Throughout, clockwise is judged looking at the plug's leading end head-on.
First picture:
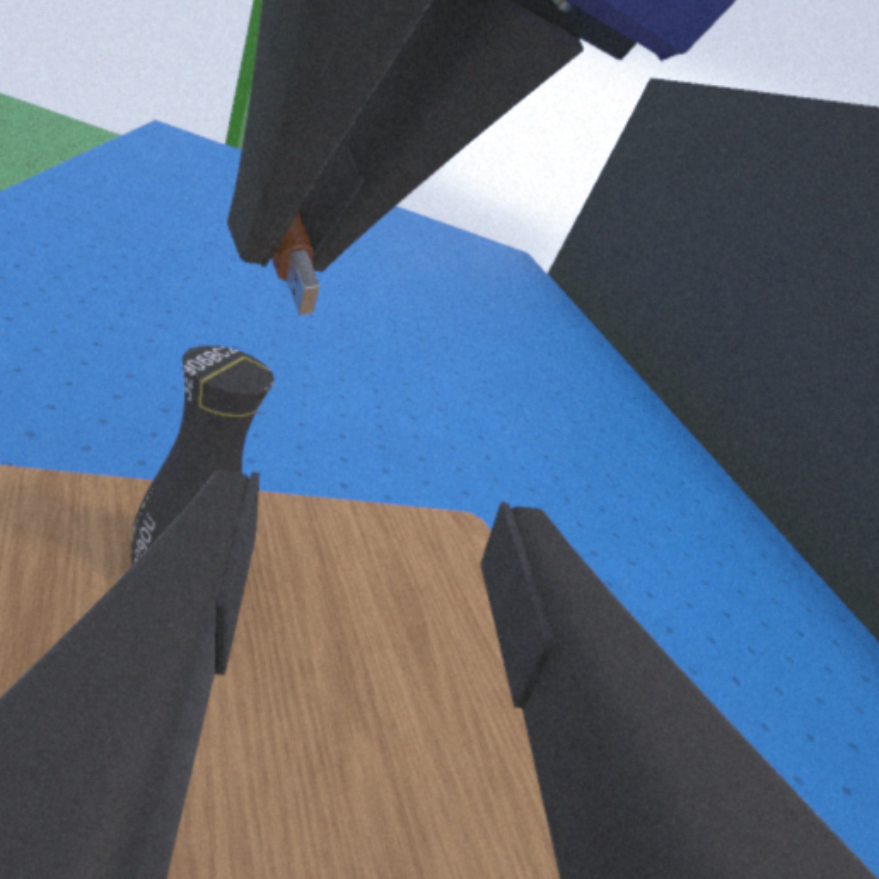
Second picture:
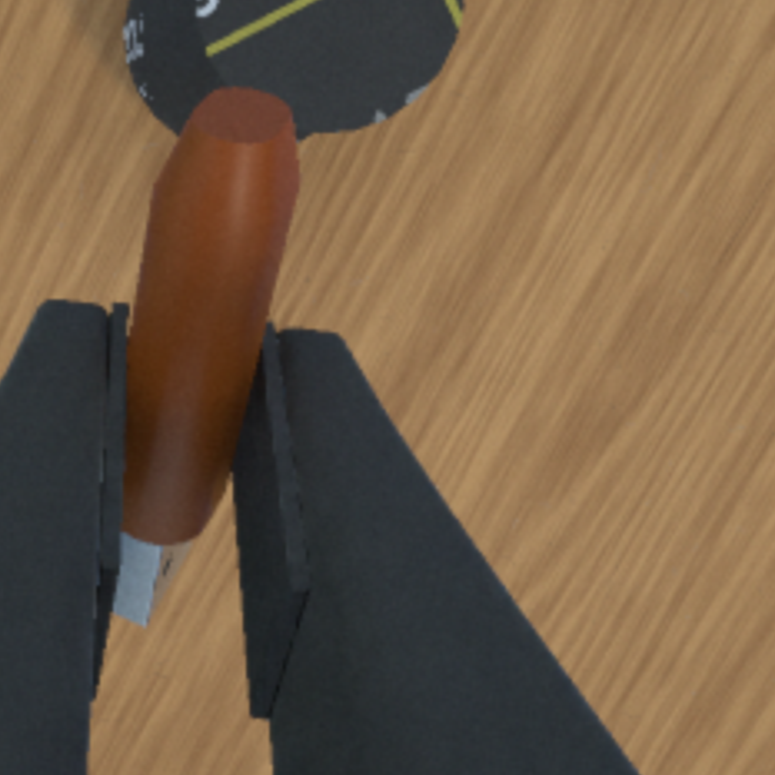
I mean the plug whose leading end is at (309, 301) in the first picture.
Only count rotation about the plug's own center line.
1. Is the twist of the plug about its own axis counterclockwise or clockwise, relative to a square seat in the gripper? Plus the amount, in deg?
23° counterclockwise

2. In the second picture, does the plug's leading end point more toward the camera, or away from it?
away

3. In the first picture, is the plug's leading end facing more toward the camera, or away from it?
toward

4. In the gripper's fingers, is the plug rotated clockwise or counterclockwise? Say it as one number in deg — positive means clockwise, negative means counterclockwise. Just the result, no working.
-23
